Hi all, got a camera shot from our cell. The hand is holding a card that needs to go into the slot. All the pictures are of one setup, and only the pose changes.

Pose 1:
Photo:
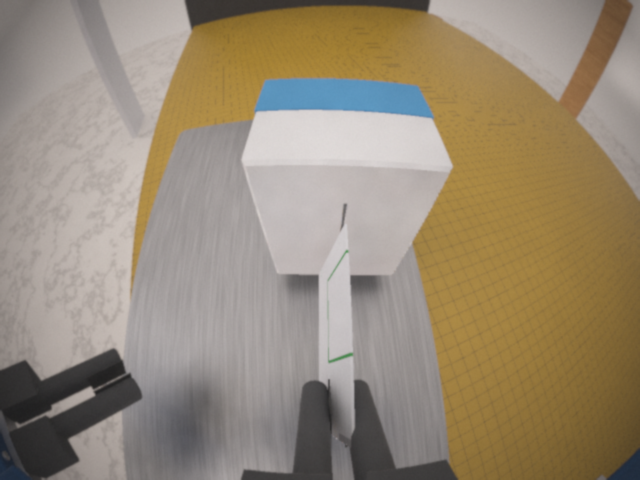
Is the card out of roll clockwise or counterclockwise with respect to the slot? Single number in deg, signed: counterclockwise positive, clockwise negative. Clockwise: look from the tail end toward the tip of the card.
-11
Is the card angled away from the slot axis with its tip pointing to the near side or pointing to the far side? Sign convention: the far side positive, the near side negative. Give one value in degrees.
0
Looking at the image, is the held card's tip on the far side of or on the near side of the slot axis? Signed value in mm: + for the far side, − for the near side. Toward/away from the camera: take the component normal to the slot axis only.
-2.7
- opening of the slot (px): (341, 235)
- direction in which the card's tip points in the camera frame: [0.00, -0.86, 0.50]

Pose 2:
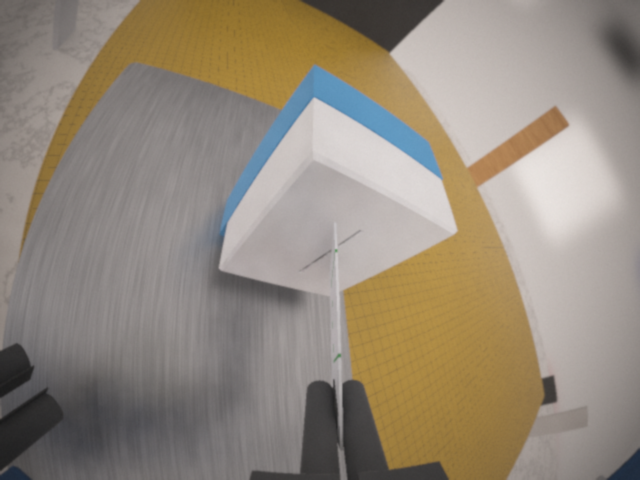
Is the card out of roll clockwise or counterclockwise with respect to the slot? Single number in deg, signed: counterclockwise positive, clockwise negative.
33
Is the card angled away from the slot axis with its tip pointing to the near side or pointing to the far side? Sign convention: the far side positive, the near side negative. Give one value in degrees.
-1
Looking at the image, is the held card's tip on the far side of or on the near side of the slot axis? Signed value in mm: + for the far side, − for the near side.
-3.9
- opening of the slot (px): (325, 254)
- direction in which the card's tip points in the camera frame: [-0.01, -0.87, 0.49]

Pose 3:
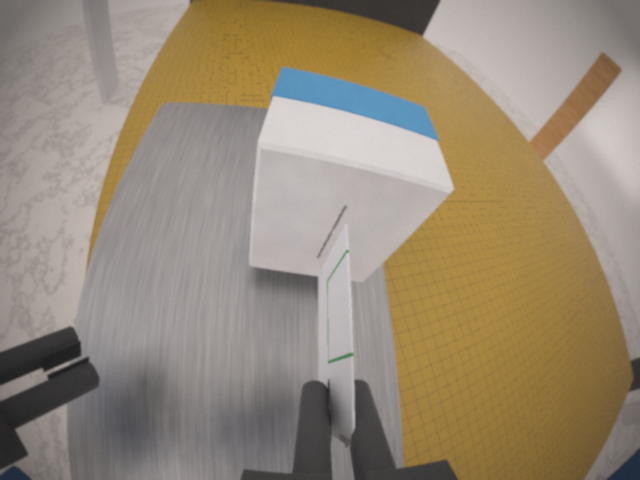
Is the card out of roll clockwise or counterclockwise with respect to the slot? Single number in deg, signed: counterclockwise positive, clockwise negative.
2
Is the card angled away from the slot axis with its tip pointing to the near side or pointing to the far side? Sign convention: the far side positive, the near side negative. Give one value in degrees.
-1
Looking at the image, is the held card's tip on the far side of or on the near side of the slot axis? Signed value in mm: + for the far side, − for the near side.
-2.6
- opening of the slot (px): (329, 236)
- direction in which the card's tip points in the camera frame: [0.00, -0.86, 0.50]

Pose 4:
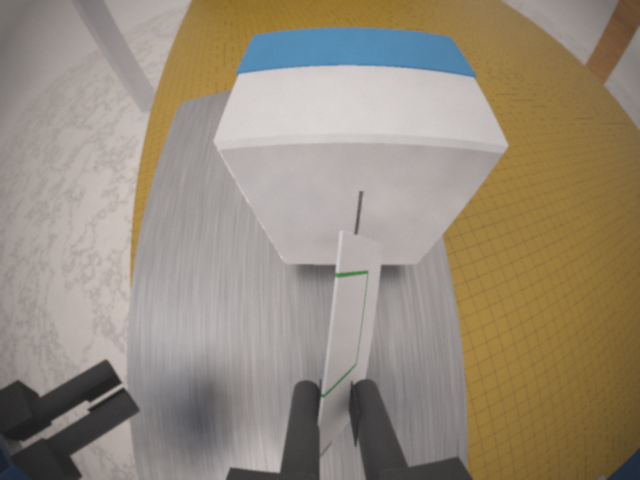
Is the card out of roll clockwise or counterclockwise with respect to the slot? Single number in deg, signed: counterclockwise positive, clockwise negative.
21
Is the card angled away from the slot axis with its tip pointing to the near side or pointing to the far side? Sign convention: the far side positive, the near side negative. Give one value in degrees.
-19
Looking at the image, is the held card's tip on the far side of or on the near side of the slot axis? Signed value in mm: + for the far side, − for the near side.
-6.8
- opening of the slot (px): (357, 226)
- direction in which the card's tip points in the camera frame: [0.10, -0.99, 0.04]

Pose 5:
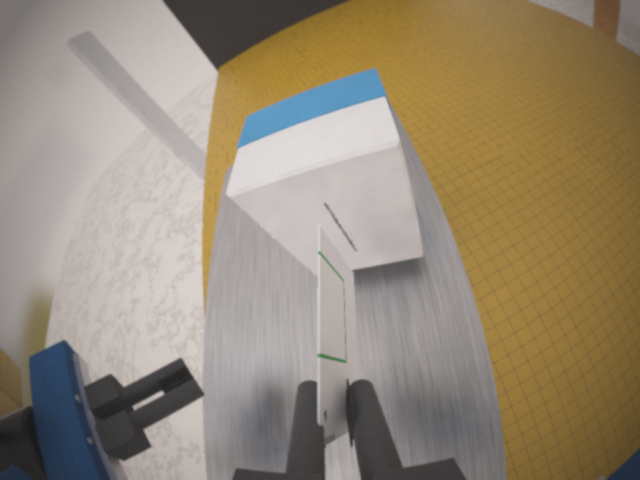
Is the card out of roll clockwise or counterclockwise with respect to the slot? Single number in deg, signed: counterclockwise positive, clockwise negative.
-2
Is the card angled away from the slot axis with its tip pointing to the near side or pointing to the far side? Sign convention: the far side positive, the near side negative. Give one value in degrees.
0
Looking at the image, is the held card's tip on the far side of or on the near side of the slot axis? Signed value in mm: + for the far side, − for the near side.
-10.0
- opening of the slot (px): (343, 231)
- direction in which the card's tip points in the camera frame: [0.00, -0.86, 0.50]

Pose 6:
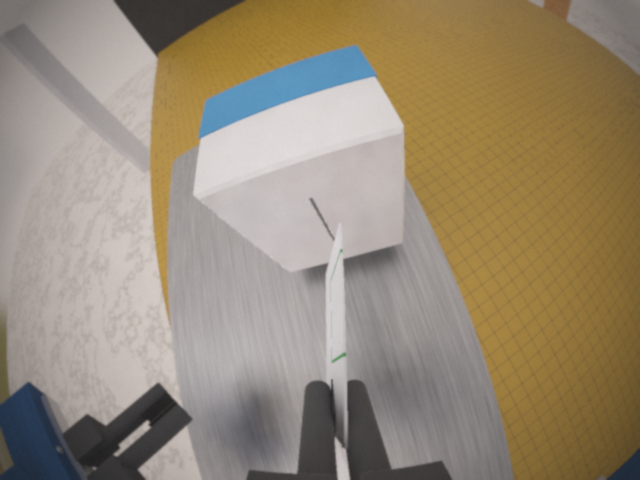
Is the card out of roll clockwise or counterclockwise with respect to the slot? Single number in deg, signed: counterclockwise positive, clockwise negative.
-20
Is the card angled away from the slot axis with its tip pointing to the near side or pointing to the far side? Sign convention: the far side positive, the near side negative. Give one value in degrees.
6
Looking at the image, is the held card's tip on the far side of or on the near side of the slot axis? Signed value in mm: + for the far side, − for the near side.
2.8
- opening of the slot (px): (325, 225)
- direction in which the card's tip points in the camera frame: [0.00, -0.86, 0.50]

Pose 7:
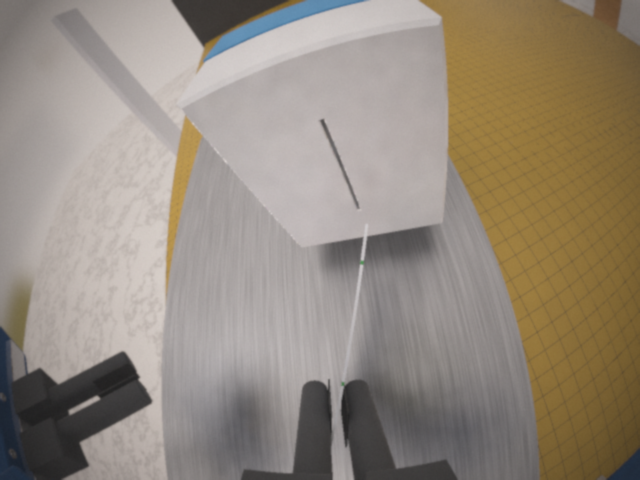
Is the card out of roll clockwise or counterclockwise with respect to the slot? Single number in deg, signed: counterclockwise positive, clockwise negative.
-13
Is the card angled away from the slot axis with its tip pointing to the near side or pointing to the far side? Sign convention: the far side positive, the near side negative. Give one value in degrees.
-15
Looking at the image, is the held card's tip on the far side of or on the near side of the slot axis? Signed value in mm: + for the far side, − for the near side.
22.9
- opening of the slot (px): (344, 173)
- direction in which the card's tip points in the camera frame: [0.16, -0.97, 0.20]

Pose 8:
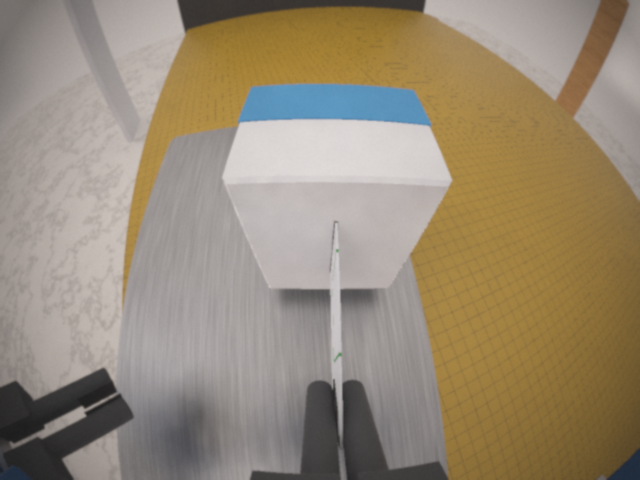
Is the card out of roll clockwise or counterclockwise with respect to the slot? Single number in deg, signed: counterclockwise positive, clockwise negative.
0
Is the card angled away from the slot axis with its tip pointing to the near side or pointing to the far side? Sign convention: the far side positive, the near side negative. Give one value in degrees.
0
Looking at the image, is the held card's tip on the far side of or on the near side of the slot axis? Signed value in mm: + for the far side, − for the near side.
0.0
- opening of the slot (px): (333, 252)
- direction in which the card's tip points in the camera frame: [0.00, -0.86, 0.50]
